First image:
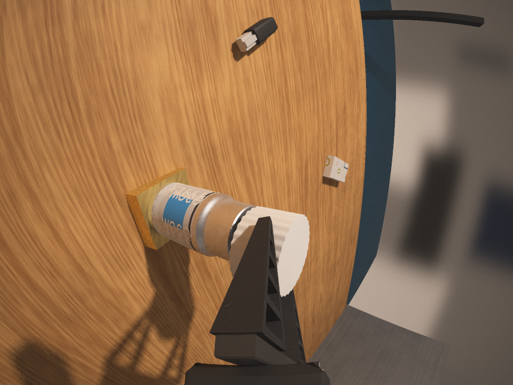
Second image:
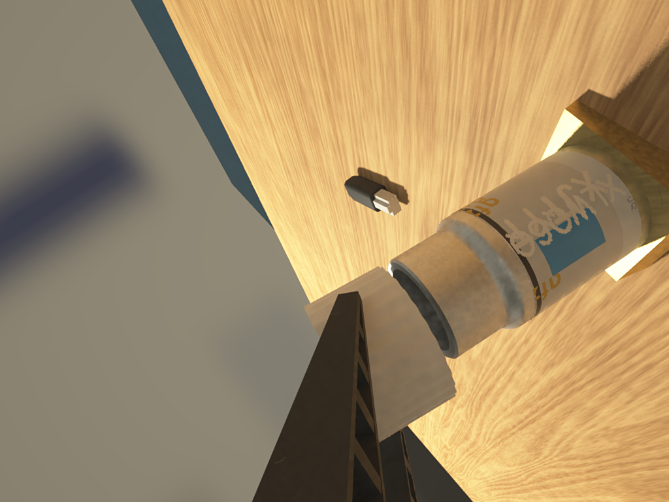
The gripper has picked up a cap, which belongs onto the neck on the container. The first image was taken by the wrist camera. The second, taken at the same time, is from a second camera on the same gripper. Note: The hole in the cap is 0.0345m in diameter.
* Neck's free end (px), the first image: (248, 235)
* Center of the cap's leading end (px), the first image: (252, 244)
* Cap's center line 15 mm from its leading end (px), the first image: (278, 252)
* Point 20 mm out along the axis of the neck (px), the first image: (281, 246)
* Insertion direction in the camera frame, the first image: [-0.84, -0.18, 0.52]
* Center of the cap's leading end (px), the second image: (412, 330)
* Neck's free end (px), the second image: (419, 309)
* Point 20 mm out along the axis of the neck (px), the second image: (360, 347)
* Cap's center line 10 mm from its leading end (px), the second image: (381, 347)
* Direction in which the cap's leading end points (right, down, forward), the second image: [0.88, -0.47, 0.12]
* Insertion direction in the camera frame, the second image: [0.85, -0.50, 0.16]
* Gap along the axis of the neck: 5.3 mm
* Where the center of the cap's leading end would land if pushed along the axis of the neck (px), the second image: (428, 320)
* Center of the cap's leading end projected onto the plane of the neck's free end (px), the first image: (243, 242)

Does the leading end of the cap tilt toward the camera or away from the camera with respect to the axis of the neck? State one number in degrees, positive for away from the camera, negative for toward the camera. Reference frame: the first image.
-1

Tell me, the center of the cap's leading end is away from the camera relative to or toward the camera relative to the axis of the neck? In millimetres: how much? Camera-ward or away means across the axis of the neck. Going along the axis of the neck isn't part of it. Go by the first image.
Toward, 2.0 mm

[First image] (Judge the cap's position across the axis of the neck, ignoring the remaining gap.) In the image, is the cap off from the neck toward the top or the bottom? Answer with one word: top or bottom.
bottom

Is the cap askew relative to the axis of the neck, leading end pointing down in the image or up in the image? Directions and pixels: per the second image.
Down
